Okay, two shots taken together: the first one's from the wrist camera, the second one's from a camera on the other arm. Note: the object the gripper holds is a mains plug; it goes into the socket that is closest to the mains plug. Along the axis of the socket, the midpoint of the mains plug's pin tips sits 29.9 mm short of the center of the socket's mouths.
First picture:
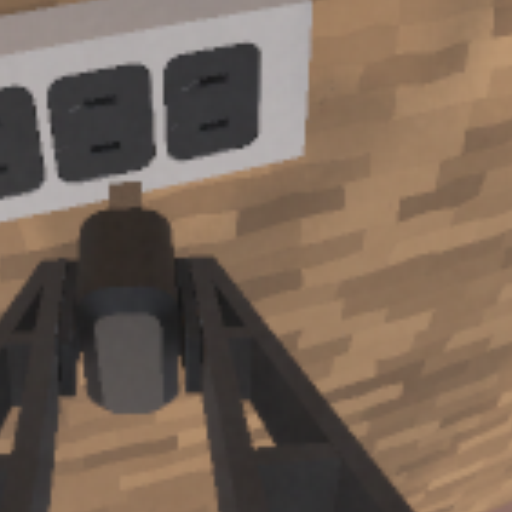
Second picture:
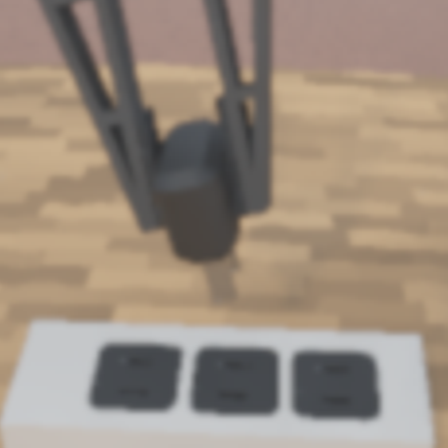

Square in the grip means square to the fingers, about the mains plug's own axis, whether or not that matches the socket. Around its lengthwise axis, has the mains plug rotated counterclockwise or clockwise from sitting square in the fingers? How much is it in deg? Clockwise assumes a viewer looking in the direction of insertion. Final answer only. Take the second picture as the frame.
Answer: 2° counterclockwise

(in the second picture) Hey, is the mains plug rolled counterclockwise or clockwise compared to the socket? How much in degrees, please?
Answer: 1° clockwise

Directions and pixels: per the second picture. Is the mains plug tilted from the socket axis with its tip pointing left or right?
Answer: Right
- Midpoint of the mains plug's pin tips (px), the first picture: [126, 209]
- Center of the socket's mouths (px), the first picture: [103, 125]
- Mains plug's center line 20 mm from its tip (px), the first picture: [128, 280]
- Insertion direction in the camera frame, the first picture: [-0.26, -0.51, 0.82]
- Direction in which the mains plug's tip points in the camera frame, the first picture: [-0.03, -0.54, 0.84]
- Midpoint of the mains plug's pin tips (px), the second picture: [227, 286]
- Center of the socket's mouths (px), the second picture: [235, 379]
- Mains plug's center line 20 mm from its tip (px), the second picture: [208, 218]
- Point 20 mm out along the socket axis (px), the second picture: [236, 318]
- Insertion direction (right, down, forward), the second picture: [0.03, 0.77, 0.64]
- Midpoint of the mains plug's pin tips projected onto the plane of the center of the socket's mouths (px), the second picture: [227, 379]
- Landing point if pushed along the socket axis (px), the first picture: [93, 127]

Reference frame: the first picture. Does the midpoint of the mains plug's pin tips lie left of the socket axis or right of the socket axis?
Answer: Left

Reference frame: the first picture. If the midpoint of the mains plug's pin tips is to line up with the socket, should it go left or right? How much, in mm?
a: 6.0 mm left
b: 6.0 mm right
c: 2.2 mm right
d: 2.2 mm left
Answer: c
